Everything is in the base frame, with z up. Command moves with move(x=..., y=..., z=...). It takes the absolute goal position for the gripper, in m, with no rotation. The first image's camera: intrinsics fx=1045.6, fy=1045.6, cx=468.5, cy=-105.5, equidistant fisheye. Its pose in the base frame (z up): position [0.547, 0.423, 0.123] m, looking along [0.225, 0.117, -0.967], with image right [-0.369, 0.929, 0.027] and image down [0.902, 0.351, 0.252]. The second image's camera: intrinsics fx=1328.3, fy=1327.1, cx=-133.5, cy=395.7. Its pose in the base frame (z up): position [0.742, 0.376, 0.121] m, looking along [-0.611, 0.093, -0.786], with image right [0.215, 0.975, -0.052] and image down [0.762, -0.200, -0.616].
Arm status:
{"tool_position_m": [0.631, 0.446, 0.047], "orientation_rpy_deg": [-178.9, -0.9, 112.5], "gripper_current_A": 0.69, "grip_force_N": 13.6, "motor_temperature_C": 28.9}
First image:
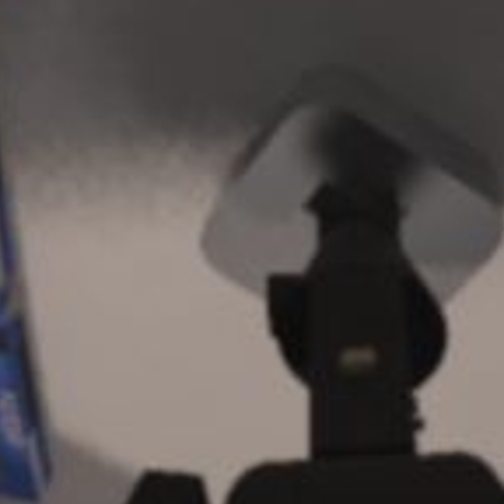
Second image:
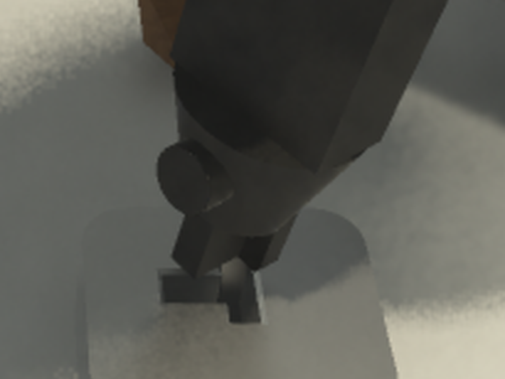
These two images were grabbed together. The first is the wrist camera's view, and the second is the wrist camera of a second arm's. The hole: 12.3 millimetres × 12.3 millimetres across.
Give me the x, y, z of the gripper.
[0.631, 0.446, 0.047]
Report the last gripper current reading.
0.69 A
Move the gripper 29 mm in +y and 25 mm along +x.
move(x=0.656, y=0.475, z=0.047)
